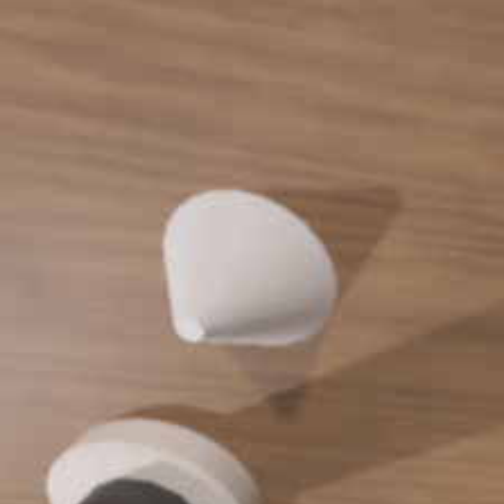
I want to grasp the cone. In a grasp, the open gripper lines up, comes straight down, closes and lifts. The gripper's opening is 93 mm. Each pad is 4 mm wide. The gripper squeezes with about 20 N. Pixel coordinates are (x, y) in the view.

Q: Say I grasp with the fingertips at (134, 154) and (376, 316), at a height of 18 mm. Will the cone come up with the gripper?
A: No.
